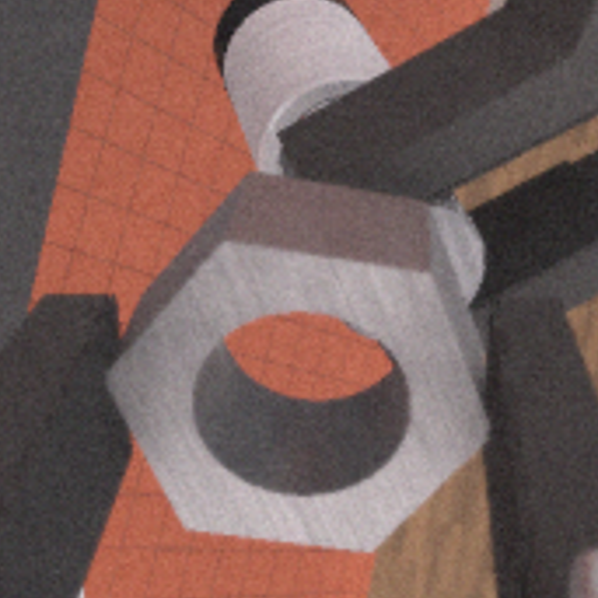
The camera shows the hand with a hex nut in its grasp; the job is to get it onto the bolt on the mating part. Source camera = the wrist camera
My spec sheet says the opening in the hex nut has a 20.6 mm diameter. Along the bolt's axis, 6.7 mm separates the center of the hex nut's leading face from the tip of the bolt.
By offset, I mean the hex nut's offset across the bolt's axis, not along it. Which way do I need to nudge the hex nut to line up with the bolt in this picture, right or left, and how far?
Right, 12 mm

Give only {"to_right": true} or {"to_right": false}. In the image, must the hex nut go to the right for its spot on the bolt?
{"to_right": true}

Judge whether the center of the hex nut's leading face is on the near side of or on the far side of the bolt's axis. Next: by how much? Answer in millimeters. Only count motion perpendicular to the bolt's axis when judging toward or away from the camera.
6 mm to the near side

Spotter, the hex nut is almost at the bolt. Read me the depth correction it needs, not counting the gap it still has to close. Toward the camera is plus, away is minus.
-6 mm

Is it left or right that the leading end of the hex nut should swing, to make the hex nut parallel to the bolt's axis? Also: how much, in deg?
13.1 degrees left

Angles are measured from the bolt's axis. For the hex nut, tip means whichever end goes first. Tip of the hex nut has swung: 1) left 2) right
2

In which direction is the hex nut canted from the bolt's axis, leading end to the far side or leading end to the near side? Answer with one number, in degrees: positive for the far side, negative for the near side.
12.7

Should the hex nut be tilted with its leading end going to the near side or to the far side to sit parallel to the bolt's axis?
Near side
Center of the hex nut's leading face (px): (316, 319)
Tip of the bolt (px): (410, 278)
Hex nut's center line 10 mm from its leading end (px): (308, 368)
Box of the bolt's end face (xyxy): [335, 211, 483, 340]
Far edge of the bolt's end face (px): (433, 332)
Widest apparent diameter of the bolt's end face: 155 px
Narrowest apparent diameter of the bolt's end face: 121 px
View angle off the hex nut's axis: 29.5 degrees
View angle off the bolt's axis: 38.0 degrees
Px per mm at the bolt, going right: 8.5
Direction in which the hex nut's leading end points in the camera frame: [-0.06, -0.40, 0.92]
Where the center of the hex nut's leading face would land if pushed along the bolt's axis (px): (303, 285)
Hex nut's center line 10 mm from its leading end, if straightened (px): (338, 376)
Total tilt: 18.2 degrees
